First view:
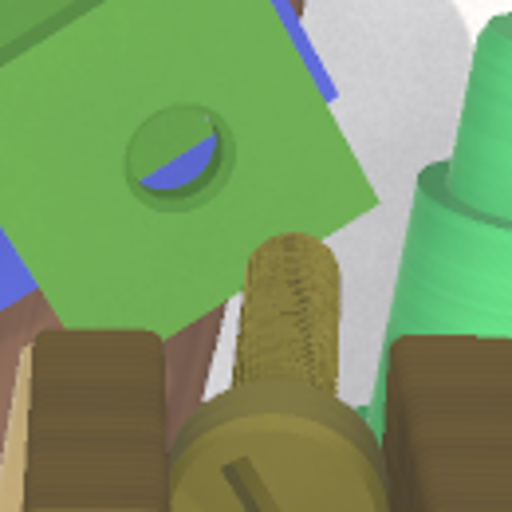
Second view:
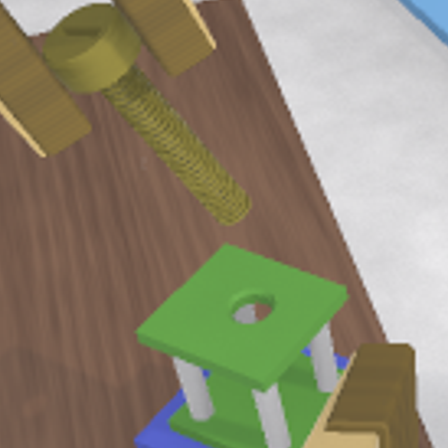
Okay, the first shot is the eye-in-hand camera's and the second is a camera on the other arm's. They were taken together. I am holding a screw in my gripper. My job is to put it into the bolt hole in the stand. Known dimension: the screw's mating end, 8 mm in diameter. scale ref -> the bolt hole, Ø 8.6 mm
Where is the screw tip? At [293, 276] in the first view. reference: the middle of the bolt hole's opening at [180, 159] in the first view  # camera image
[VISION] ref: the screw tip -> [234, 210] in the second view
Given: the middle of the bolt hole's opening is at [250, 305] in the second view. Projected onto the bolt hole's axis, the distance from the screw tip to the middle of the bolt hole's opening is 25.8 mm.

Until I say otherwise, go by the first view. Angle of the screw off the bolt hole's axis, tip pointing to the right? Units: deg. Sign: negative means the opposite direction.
21.1
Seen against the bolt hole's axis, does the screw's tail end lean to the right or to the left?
Left
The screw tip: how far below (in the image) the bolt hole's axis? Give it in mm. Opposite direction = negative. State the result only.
0.3
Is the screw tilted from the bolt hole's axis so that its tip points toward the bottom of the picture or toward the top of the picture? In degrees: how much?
4.5° down
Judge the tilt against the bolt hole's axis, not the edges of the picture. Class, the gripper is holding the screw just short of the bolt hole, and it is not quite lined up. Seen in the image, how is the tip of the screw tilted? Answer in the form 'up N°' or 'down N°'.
down 4.5°
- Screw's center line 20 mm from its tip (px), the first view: [285, 367]
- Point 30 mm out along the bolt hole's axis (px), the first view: [292, 296]
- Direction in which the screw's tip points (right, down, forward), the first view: [0.11, -0.36, 0.93]
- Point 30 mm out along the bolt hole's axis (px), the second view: [222, 196]
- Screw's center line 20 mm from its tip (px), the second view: [175, 143]
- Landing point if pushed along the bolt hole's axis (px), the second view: [257, 303]
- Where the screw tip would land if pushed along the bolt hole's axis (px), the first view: [196, 160]
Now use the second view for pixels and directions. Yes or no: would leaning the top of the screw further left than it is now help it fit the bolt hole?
no
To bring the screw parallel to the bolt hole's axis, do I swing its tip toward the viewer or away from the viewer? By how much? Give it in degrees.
1.2° toward
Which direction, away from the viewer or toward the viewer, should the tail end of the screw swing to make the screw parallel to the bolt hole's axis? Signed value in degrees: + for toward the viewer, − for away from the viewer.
-1.2
